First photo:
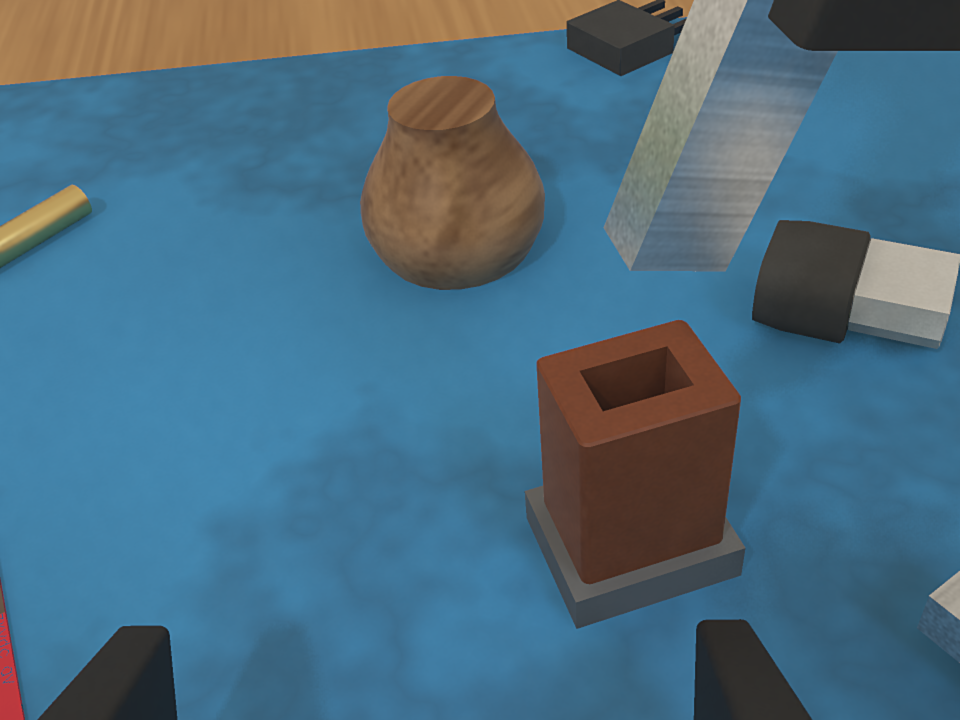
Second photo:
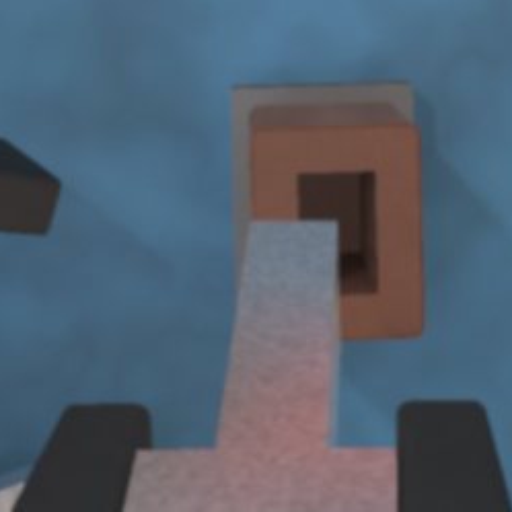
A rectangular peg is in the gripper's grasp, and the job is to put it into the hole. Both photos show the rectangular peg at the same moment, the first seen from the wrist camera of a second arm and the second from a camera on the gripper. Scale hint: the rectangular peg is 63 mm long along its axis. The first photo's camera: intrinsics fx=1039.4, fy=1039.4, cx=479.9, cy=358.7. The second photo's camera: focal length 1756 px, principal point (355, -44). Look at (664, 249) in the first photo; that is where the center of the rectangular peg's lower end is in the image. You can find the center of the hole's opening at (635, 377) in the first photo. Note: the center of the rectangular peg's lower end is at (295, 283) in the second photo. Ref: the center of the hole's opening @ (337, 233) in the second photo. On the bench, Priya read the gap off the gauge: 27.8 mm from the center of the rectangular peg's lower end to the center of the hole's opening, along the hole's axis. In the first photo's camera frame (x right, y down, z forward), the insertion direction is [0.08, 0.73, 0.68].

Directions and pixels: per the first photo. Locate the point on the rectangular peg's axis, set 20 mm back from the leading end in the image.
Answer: (726, 112)
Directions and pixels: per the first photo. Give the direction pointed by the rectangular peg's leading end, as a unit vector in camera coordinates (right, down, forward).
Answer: [-0.24, 0.72, 0.65]
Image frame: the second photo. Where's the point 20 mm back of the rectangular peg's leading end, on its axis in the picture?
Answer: (286, 389)
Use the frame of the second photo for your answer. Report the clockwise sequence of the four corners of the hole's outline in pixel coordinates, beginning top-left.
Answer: (297, 173), (375, 170), (378, 294), (300, 297)
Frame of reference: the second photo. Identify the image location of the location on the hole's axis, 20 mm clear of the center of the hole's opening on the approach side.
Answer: (348, 262)
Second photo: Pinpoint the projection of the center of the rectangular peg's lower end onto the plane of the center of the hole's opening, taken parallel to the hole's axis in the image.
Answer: (288, 241)
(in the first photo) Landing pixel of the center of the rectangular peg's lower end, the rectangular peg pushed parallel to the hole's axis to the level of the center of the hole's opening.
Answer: (656, 402)
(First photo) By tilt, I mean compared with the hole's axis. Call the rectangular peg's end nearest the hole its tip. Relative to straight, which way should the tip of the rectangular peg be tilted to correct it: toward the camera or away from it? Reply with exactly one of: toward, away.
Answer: away
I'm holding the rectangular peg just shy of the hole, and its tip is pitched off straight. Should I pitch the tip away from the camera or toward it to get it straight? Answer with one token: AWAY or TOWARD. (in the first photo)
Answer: AWAY
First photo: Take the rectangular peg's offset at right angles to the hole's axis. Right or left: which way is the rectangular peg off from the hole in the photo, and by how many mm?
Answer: Right, 3 mm
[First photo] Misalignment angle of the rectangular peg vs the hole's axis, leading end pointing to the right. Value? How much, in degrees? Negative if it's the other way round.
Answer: -18.2
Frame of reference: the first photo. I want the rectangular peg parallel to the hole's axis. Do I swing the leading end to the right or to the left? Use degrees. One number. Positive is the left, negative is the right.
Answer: -18.2
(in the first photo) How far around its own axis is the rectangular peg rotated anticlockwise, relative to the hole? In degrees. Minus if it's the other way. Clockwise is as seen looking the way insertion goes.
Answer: 0.0
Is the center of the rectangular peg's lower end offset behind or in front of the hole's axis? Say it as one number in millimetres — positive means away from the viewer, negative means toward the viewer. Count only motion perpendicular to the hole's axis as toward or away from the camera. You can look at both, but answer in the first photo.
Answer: -5
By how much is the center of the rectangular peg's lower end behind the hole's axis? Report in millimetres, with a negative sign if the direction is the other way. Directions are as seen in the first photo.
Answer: -5
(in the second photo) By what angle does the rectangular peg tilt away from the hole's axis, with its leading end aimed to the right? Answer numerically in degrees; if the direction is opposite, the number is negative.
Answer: 4.1
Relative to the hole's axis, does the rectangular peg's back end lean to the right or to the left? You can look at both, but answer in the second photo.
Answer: left
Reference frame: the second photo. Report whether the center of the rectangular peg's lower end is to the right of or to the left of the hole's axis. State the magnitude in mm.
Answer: 6 mm left
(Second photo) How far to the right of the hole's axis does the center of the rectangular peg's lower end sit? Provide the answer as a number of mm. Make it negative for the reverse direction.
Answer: -6
